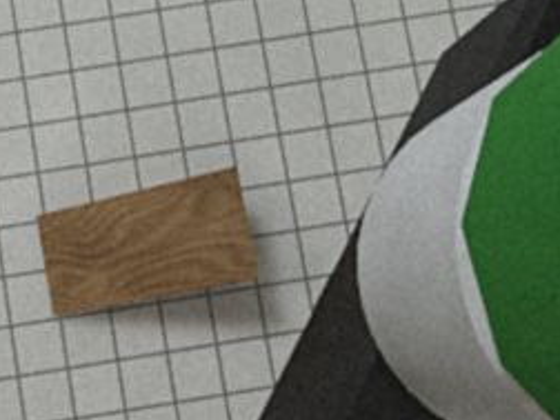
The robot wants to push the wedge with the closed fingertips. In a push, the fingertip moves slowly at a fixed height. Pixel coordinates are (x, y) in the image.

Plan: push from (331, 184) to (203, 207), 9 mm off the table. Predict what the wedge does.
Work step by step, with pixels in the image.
In the image, it goes mostly left.
The center of mass is at (167, 241).
The push's line passes above the center of mass.
Pushing left, above the center of mass, turns it counterclockwise.
Answer: It slides, and turns counterclockwise by about 10° (seen from above).
